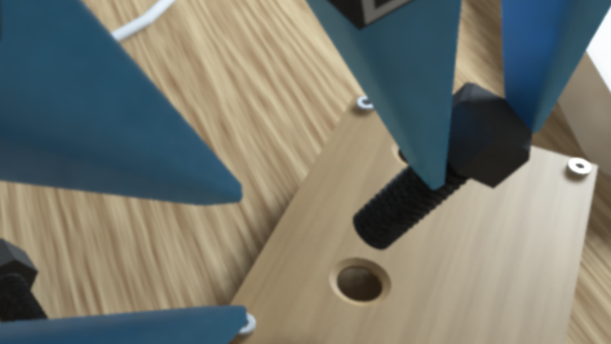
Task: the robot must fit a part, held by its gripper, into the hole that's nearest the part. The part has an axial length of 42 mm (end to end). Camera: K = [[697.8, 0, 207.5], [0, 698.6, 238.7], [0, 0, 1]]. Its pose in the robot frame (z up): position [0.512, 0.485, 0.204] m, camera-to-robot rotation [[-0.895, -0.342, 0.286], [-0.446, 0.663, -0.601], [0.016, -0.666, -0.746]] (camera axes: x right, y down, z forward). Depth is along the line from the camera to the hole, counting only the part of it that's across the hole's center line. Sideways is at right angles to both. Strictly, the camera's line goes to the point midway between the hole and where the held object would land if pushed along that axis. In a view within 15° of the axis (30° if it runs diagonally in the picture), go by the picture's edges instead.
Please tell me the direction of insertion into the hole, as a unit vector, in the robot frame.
[0.00, 0.00, -1.00]

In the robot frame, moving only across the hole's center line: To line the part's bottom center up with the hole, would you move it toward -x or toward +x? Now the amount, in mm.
1.0 mm -x

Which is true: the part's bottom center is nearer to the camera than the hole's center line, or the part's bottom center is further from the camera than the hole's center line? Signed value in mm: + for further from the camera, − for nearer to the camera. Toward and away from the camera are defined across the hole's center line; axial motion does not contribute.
0.2

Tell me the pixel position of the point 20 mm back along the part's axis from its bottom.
(427, 181)

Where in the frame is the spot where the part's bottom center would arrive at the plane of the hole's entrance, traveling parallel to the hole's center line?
(356, 279)

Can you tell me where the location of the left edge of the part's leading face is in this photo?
(352, 217)

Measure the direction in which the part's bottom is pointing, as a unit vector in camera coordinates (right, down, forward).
[-0.50, 0.56, 0.66]

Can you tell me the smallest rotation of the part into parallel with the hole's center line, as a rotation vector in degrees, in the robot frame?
[-12, 26, 0]

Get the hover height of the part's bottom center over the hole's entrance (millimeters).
19.0

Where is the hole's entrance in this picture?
(360, 281)

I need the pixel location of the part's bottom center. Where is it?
(370, 231)

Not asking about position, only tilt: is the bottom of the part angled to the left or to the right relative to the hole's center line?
Left

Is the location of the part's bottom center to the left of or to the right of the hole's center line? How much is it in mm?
1.0 mm left

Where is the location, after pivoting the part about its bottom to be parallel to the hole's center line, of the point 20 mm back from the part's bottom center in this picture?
(387, 171)
